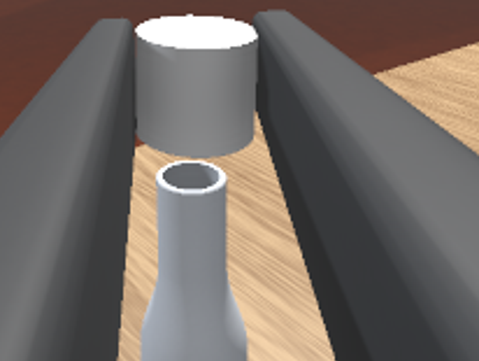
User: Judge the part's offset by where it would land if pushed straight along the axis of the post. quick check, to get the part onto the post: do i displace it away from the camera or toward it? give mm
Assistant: away from the camera, 13 mm
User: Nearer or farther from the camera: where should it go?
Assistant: farther
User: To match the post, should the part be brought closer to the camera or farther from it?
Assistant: Farther
